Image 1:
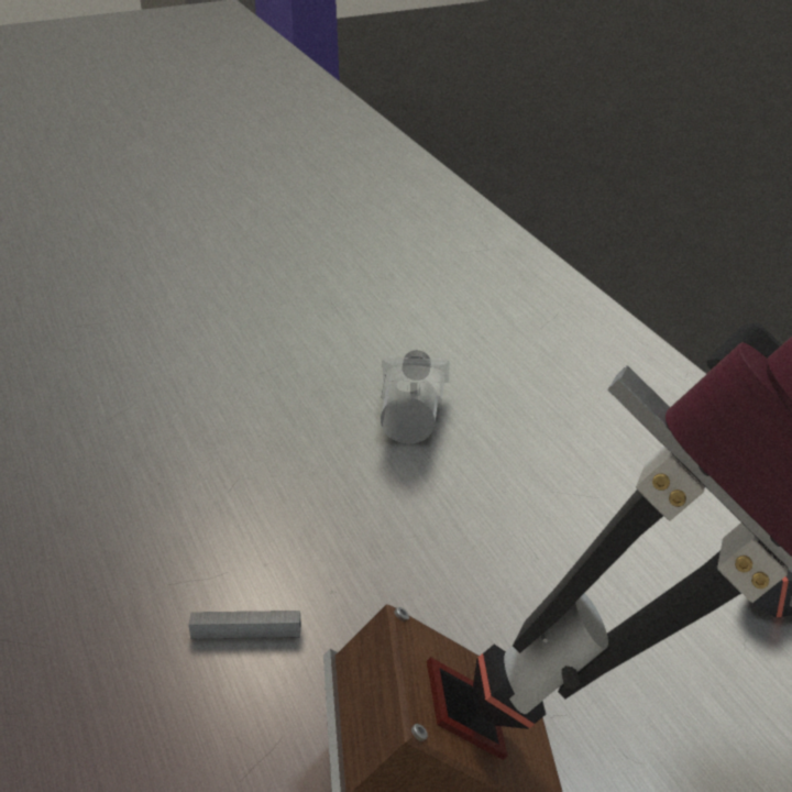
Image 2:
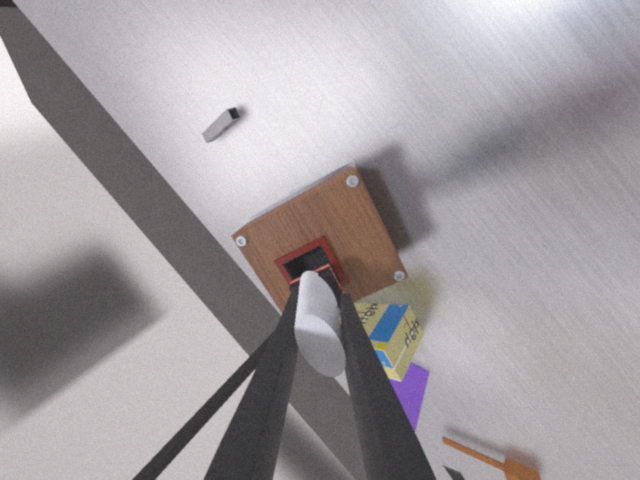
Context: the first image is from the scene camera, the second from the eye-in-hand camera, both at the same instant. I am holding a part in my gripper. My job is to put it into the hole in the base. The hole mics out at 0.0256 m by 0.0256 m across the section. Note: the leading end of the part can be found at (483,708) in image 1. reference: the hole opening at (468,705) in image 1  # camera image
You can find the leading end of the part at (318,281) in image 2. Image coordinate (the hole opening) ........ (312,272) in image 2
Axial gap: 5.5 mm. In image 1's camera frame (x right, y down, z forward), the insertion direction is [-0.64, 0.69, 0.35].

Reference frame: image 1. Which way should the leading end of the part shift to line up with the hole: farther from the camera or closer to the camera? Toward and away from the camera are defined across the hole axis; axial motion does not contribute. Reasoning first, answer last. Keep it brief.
Image 1: tip at (483,708), hole at (468,705)
Image 2: tip at (318,281), hole at (312,272)
Let g be the gap along the axis, d the offset away from image 1's camera, and s the offset downward in image 1
s ≈ 4.8 mm
In image 1 it looks 3.6 mm out along the axis: 0.88 g + 0.47 d = 3.6
In image 2 it looks 5.0 mm out along the axis: 0.41 g - 0.91 d + 0.06 s = 5.0
Solving: g = 5.5 mm, d = -2.7 mm
So: farther

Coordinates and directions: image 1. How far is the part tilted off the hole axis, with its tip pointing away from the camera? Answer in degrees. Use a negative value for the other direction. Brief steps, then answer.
Tip at (483,708)
50 mm back along its center line: (573,633)
If it were straight, that would be at (570,630)
The difference has a component of 1.1 px farther from the camera
At about 0.99 px/mm, that's 1.1 / 0.99 = 1.1 mm
Its tail end leans asin(1.1 / 50) = 1° that way, so its tip points closer to the camera
So: -1

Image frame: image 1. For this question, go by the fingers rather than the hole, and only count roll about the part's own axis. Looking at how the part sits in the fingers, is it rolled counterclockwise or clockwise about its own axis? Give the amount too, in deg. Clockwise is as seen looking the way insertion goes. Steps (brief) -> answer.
Across its tip, its midline runs from (473,702) to (493,715)
Square in the fingers, that would run from (473,698) to (493,719)
So it's rolled about 26° counterclockwise
So: 26° counterclockwise
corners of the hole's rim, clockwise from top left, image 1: (441,669), (487,695), (497,742), (449,716)
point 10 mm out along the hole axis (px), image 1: (485,690)
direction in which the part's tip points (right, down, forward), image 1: [-0.67, 0.67, 0.33]
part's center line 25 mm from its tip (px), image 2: (319,302)
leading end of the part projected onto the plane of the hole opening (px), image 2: (318,277)
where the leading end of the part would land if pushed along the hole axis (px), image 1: (474,717)

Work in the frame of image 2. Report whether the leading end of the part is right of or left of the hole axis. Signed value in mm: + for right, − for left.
4.6
